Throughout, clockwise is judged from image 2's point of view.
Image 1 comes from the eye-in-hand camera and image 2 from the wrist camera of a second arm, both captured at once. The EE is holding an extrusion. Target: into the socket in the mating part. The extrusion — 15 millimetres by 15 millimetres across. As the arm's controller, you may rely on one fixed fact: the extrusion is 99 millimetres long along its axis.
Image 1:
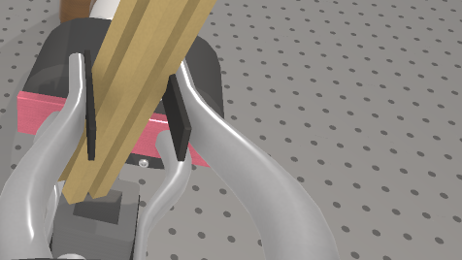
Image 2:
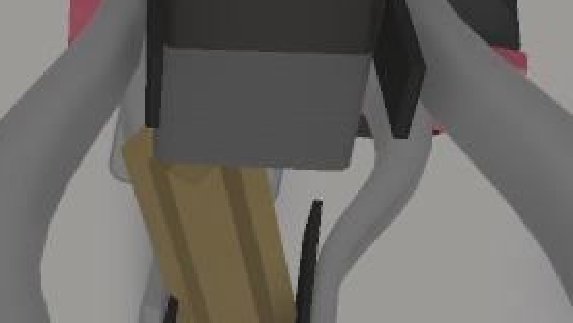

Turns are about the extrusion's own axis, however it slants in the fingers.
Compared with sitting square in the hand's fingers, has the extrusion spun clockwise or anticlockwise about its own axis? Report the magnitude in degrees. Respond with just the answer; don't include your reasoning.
28 degrees clockwise
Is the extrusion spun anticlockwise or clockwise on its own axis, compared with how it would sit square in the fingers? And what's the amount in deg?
28 degrees clockwise
